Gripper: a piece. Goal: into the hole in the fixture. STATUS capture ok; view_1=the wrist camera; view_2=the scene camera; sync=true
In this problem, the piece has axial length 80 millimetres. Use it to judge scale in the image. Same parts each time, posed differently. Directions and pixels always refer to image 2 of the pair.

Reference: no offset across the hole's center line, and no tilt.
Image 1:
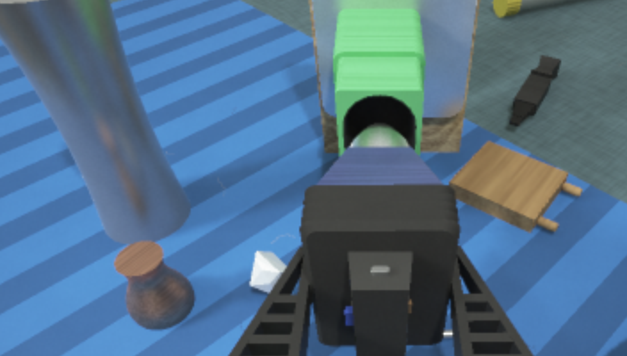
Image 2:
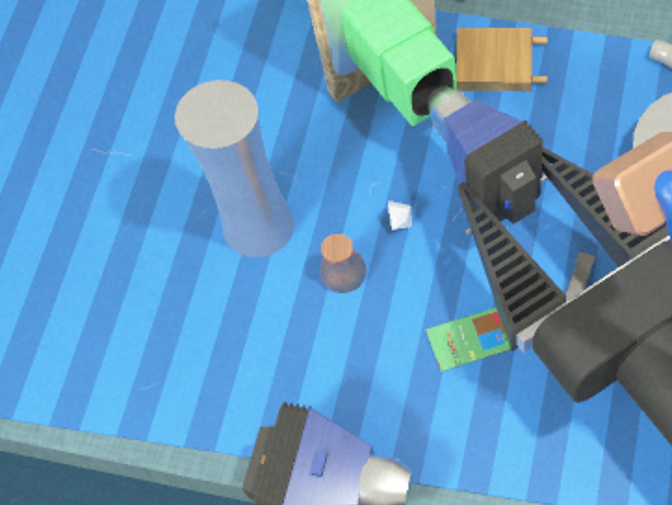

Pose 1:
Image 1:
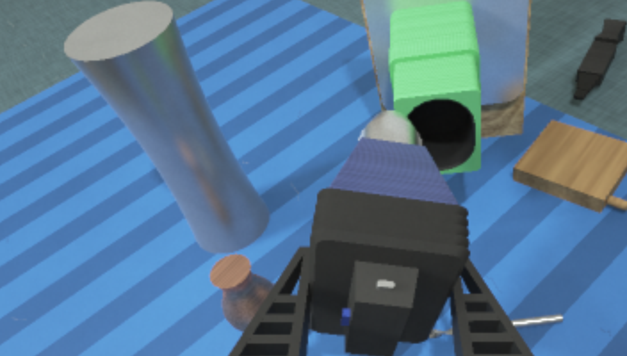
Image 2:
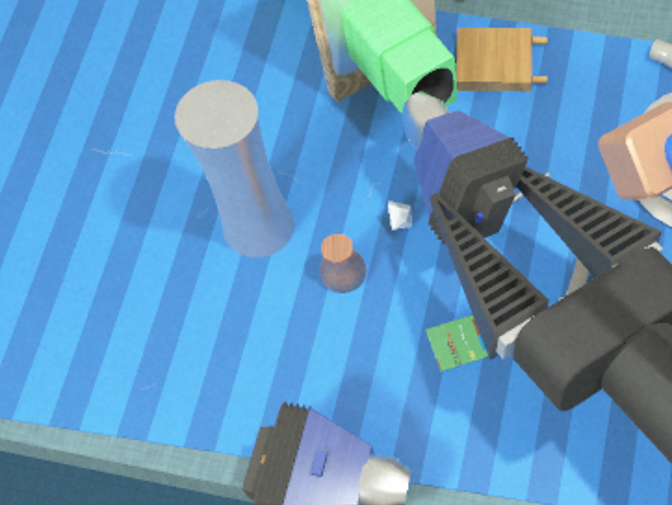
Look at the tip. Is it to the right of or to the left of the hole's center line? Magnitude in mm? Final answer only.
Left, 12 mm
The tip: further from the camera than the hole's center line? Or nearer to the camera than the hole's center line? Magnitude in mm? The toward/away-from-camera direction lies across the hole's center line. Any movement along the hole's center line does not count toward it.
Nearer, 18 mm
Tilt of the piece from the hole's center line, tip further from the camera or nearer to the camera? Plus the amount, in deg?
Nearer, 2°
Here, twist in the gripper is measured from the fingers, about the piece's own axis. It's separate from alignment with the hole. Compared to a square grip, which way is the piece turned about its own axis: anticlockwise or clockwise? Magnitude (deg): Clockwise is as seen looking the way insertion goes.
Clockwise, 8°
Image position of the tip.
(413, 104)
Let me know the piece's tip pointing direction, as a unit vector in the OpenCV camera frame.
[-0.56, -0.78, 0.27]

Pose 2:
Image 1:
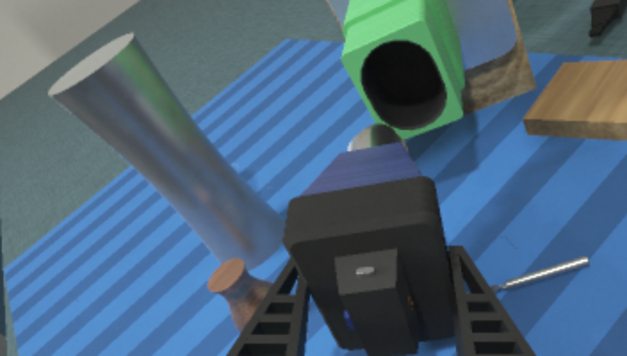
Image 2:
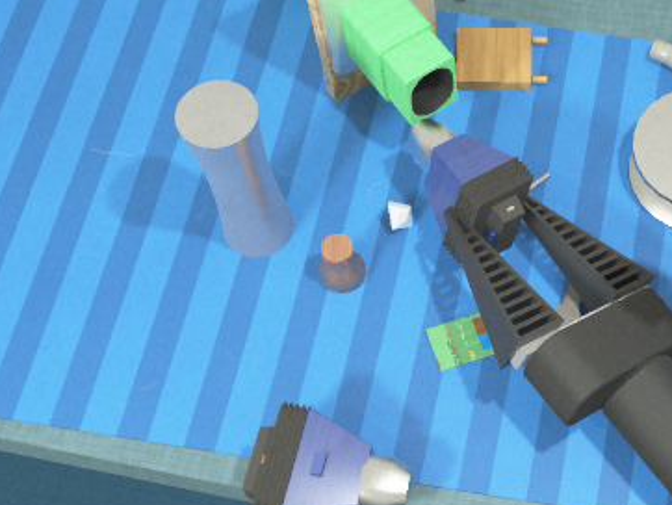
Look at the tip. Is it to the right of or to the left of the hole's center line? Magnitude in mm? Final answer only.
Left, 19 mm
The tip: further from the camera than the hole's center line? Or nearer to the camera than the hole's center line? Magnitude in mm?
Further, 8 mm
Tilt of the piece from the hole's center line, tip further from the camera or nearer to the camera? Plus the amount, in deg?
Nearer, 4°
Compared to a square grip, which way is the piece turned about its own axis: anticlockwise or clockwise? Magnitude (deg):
Anticlockwise, 12°
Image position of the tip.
(419, 130)
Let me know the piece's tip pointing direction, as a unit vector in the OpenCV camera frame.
[-0.62, -0.74, 0.24]

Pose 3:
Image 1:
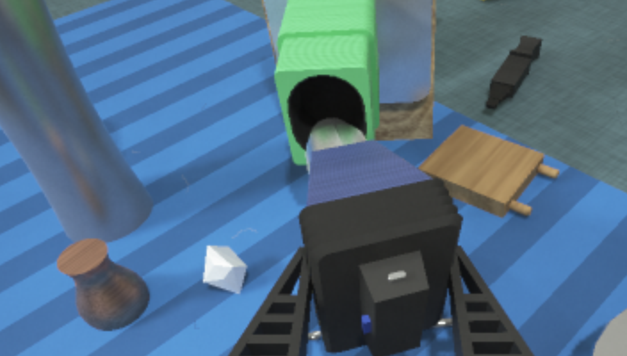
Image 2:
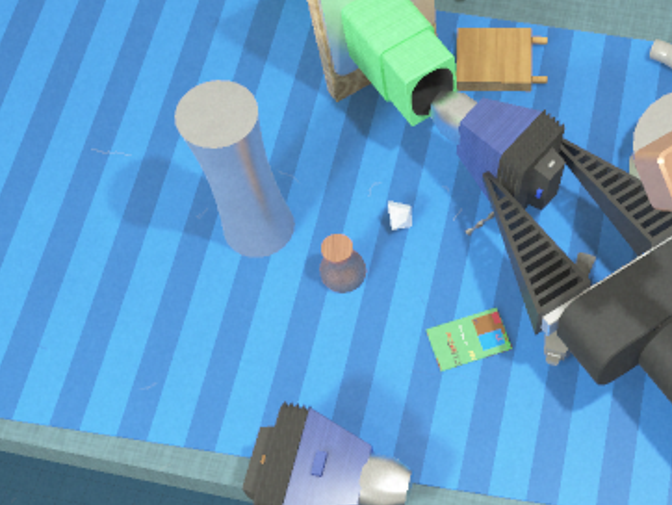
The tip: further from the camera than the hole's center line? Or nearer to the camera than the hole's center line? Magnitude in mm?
Further, 5 mm
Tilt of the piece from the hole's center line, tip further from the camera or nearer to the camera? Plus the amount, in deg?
Nearer, 11°
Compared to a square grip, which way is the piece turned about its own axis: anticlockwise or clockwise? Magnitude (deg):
Clockwise, 1°
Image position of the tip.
(438, 103)
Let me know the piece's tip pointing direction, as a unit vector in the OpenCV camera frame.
[-0.79, -0.59, 0.13]
